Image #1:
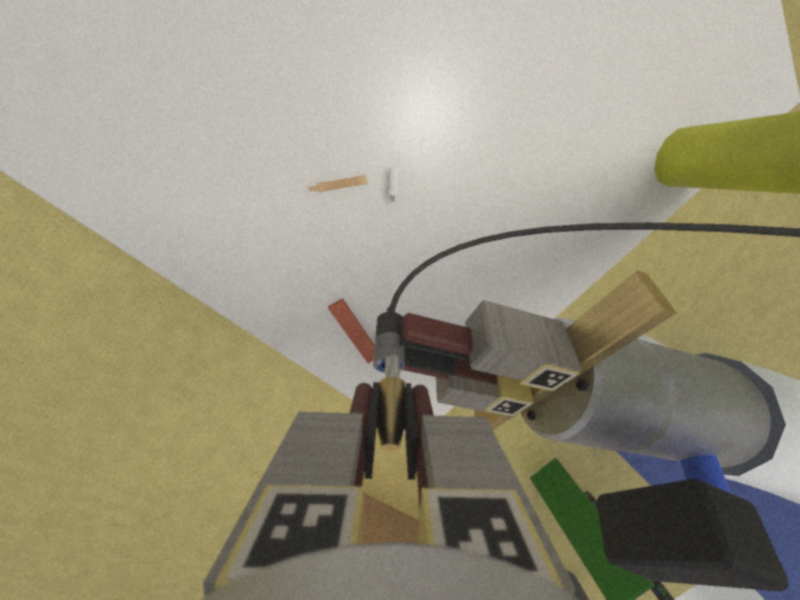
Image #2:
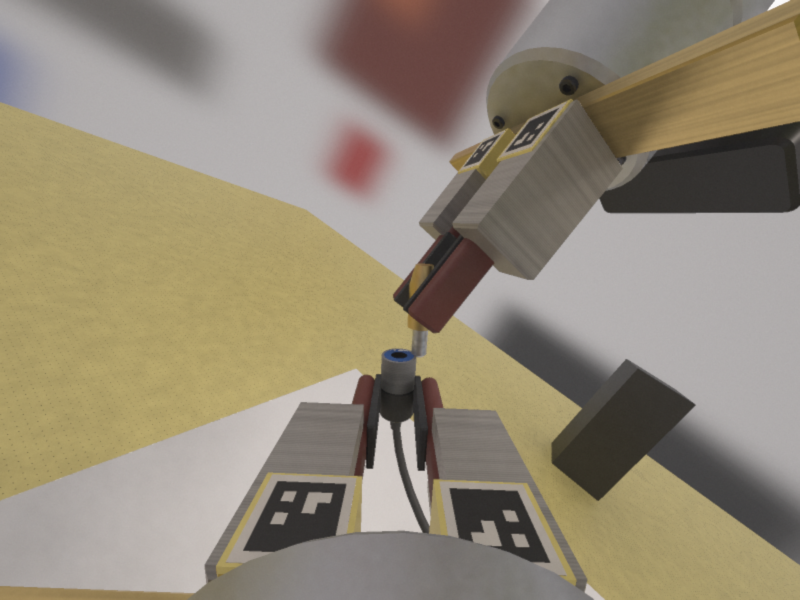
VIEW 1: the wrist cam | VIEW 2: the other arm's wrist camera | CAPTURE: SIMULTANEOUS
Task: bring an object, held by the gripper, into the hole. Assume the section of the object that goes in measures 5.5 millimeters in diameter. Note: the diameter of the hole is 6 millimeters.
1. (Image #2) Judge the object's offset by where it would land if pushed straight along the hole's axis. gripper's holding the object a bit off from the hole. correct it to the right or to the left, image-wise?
to the left
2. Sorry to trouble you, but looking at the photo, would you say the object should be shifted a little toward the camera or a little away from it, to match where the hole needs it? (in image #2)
toward
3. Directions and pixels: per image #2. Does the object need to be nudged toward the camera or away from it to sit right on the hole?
Toward it
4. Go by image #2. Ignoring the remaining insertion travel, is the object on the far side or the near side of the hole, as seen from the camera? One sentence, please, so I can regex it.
It is on the far side.
